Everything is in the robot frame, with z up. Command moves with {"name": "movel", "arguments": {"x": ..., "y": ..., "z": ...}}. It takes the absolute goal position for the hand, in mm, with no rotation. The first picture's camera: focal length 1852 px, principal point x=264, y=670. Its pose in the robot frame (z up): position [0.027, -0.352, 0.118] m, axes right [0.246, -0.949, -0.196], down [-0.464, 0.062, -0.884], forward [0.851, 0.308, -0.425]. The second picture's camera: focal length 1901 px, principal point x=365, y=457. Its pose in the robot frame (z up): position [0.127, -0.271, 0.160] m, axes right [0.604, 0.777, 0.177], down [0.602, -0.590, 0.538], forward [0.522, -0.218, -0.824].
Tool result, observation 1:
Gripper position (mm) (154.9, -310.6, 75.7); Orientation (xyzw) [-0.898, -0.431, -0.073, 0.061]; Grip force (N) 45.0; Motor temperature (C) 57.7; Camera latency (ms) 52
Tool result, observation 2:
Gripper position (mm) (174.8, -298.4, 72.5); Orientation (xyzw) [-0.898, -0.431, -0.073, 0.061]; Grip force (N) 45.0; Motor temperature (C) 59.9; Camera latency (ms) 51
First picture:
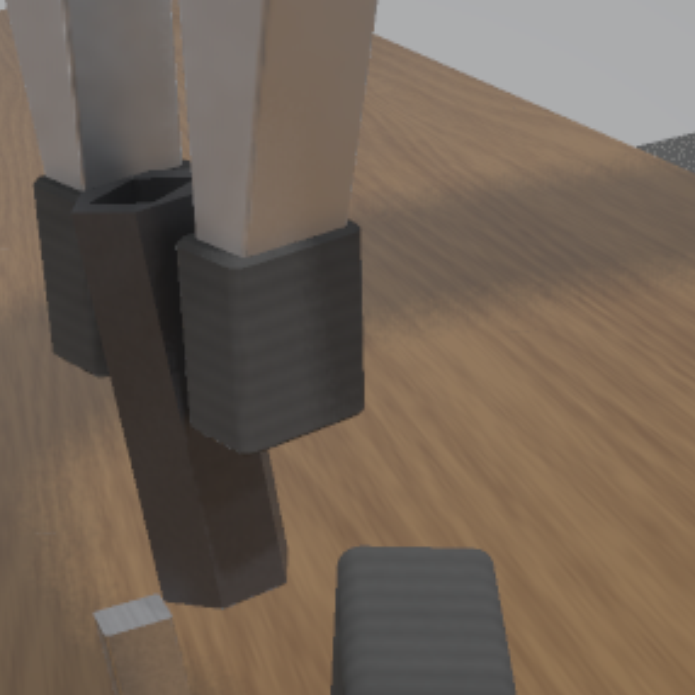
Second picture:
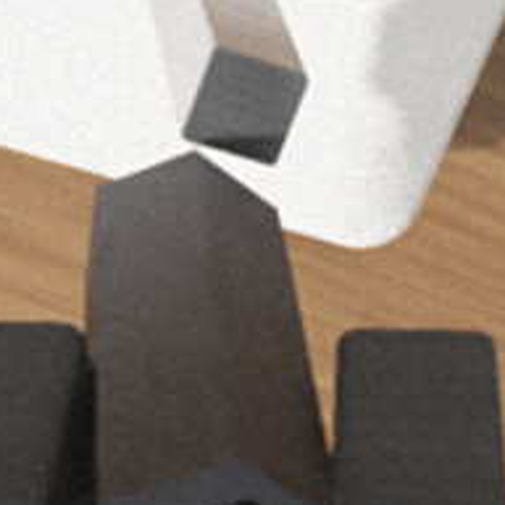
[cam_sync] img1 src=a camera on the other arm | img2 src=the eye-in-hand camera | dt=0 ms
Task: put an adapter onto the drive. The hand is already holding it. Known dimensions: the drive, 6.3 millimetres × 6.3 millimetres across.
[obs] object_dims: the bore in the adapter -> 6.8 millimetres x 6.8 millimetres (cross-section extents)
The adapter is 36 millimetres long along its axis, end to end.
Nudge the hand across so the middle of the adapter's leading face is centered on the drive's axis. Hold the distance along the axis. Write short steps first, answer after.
Now at (174.8, -298.4, 72.5)
Move by (-3.6, 8.4, 0.0)
x: 174.8 - 3.6 = 171.2
y: -298.4 + 8.4 = -290.0
z: 72.5 + 0.0 = 72.5
Final answer: {"name": "movel", "arguments": {"x": 171.2, "y": -290.0, "z": 72.5}}

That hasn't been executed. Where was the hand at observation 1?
(154.9, -310.6, 75.7)

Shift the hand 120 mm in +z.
{"name": "movel", "arguments": {"x": 174.8, "y": -298.4, "z": 192.5}}
